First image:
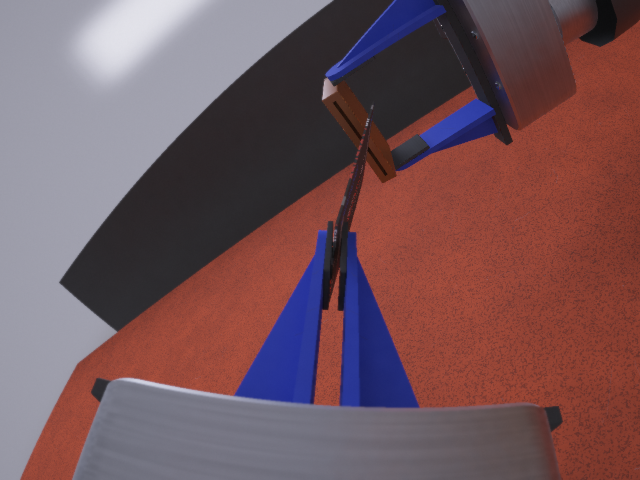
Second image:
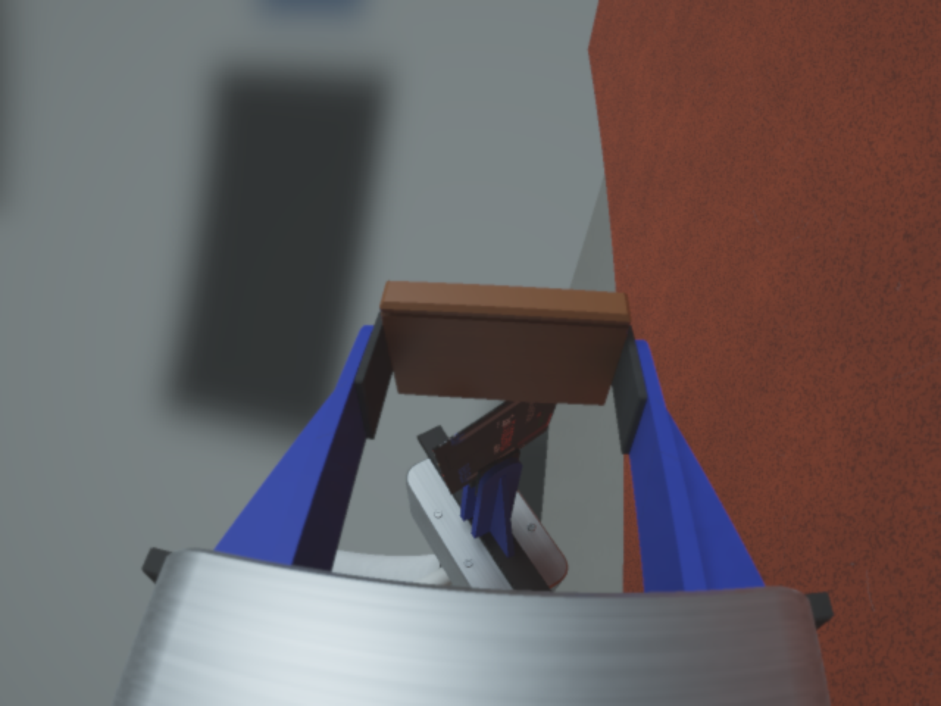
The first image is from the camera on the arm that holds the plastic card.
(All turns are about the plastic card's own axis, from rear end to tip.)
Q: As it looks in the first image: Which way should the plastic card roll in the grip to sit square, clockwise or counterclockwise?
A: Counterclockwise
